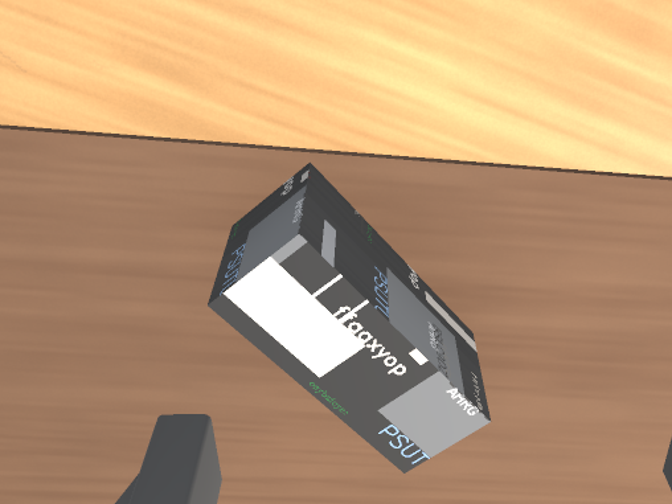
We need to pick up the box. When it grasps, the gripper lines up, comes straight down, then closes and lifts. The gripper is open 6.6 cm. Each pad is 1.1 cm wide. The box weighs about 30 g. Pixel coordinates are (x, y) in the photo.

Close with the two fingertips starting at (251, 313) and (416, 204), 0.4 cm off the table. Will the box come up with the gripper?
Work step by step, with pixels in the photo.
Way in: clear.
The fingers overlap it by 4.1 cm from their tips.
Width at the pads: 3.3 cm
Once gripped, the pads press on it head-on.
Weight: about 30 g
Center of mass: (358, 321), 1.3 cm horizontally from the middle of where it's gripped
The pads can hold that.
Answer: Yes
